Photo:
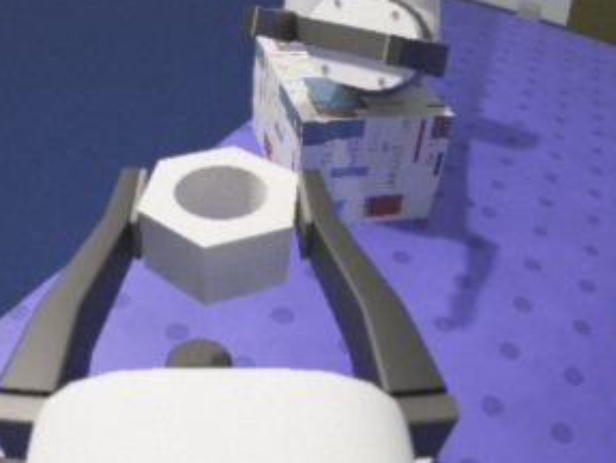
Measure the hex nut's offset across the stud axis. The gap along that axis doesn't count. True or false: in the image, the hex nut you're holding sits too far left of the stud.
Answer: False

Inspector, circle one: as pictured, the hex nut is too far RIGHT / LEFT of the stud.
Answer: Right
